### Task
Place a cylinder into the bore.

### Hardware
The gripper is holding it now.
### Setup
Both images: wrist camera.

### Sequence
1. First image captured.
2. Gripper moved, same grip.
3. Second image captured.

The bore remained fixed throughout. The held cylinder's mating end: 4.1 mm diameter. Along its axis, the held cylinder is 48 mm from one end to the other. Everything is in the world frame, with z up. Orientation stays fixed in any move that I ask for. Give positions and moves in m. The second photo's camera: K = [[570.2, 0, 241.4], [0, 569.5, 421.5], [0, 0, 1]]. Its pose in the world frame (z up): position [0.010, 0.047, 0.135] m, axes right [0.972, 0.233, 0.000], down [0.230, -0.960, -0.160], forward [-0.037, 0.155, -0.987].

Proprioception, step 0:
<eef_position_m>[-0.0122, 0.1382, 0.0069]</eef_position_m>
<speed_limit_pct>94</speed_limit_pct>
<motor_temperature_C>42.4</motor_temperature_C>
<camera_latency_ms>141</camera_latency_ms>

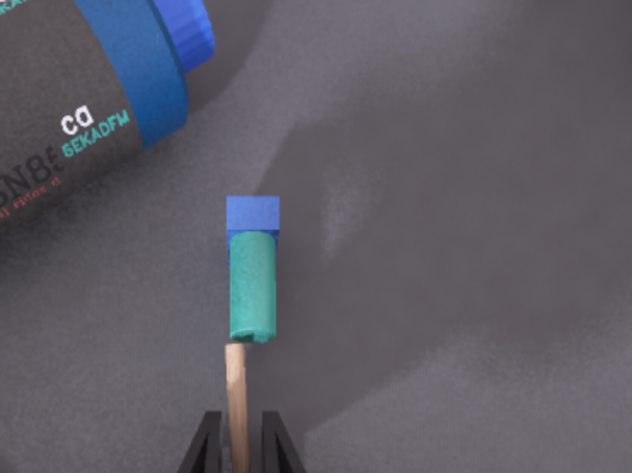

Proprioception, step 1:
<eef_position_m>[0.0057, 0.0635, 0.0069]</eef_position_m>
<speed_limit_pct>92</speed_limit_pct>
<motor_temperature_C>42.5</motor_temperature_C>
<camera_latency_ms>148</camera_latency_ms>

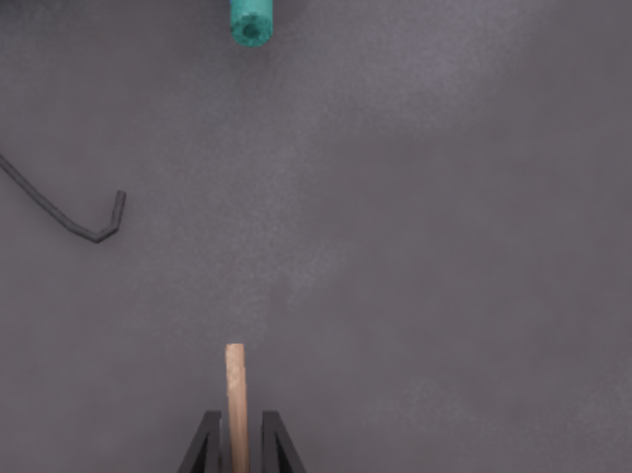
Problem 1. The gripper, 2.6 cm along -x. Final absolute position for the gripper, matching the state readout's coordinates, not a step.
[-0.0203, 0.0635, 0.0069]
